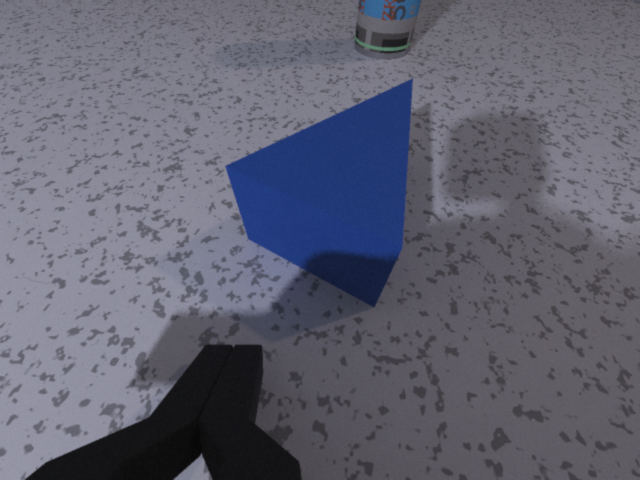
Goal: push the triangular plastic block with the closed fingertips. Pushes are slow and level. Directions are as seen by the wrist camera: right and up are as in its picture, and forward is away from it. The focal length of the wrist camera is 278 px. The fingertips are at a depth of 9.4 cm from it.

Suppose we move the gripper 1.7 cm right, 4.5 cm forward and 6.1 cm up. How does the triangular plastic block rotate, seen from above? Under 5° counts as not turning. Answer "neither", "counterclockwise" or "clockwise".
clockwise

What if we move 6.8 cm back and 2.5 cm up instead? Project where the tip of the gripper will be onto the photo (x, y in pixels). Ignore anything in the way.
(15, 403)

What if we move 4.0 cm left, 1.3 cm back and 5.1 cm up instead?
(83, 204)

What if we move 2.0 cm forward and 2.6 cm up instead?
(249, 276)

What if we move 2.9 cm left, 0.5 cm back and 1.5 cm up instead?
(139, 320)

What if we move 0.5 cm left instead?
(218, 360)
